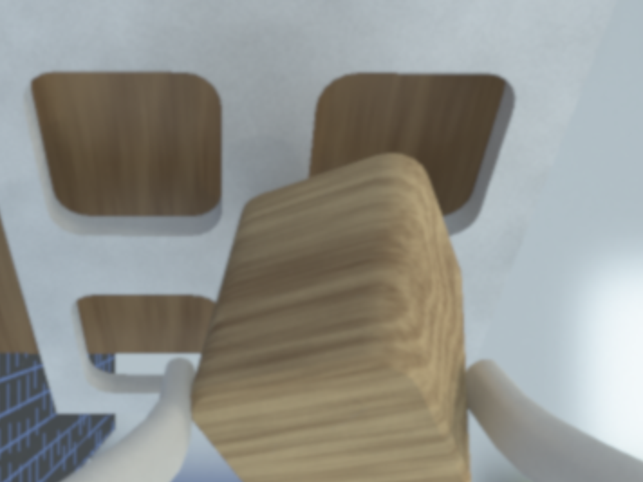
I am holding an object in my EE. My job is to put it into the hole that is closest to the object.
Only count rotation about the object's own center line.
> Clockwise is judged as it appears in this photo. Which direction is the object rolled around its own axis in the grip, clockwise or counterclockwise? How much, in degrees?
counterclockwise, 28°
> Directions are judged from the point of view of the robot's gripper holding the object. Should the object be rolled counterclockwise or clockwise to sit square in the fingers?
clockwise
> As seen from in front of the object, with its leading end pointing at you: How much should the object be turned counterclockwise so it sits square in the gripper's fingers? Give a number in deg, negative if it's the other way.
28
